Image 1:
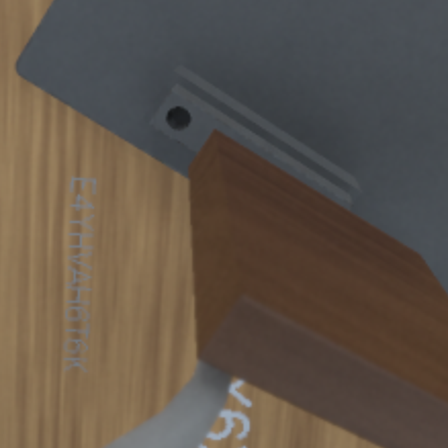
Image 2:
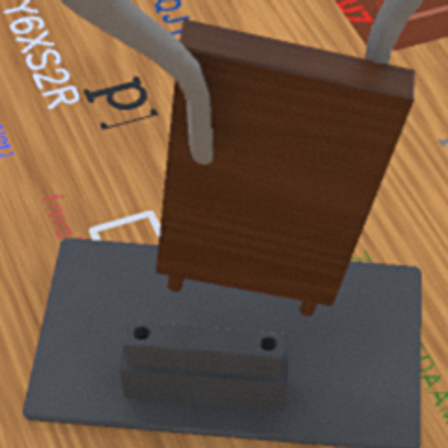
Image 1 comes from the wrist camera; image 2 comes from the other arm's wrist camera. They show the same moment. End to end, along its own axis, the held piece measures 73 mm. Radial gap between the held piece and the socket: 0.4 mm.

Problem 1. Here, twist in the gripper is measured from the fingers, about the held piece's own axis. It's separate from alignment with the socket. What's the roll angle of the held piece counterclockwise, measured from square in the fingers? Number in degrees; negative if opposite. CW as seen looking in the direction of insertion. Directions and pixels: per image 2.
-24.1

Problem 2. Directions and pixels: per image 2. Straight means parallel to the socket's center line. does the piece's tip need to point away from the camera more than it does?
no

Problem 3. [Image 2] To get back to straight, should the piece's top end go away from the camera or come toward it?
Away

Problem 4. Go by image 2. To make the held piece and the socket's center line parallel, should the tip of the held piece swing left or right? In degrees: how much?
right, 7.8°

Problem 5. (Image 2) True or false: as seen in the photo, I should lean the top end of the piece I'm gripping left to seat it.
True

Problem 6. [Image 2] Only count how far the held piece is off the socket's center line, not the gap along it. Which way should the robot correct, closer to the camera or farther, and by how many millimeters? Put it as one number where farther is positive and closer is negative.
-2 mm

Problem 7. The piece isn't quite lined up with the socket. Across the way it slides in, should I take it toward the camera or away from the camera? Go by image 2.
toward
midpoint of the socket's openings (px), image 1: [253, 166]
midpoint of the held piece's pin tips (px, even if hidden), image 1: [303, 196]
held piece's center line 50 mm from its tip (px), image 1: [356, 320]
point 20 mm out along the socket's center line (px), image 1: [252, 189]
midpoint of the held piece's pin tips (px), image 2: [241, 299]
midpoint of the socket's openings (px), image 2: [204, 338]
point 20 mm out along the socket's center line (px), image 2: [203, 289]
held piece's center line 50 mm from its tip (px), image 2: [277, 151]
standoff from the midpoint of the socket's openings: 14 mm
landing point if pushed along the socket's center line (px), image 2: [240, 333]
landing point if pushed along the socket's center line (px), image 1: [300, 179]

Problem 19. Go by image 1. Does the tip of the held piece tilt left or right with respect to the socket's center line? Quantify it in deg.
left, 5.8°
